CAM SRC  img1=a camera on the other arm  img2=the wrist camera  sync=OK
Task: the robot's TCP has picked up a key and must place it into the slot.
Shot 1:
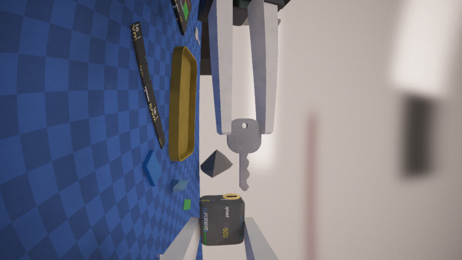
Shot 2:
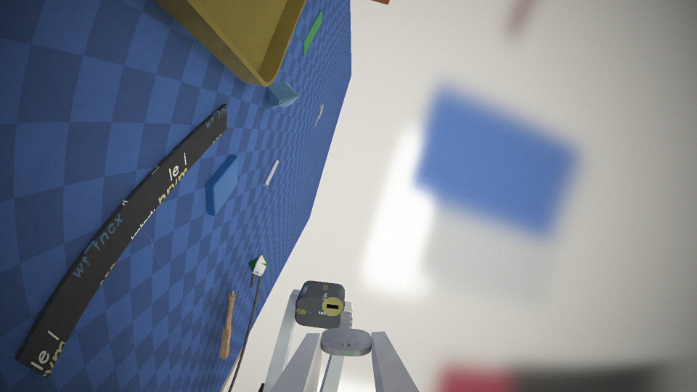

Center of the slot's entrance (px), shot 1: [231, 196]
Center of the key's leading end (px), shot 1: [244, 190]
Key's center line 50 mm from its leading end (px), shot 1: [244, 119]
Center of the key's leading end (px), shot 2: [346, 313]
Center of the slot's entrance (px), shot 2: [332, 306]
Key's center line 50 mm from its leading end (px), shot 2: [346, 352]
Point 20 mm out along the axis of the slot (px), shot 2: [330, 320]
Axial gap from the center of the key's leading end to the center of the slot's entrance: 4.4 mm
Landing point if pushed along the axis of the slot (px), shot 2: [346, 310]
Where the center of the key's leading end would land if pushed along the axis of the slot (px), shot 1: [244, 196]

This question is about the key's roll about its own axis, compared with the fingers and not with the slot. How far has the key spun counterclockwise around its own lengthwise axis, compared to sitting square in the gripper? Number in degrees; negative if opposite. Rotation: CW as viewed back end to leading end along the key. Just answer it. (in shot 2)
-5

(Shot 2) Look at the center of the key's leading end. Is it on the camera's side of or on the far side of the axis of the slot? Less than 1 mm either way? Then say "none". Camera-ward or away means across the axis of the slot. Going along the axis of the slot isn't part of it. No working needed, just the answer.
Far side

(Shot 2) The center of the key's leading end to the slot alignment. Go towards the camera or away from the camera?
Towards

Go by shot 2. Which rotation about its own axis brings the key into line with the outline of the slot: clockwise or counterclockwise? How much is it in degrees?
Clockwise, 3 degrees

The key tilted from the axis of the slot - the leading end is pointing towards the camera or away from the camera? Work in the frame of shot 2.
Away

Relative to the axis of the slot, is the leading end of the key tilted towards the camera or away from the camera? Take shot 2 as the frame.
Away
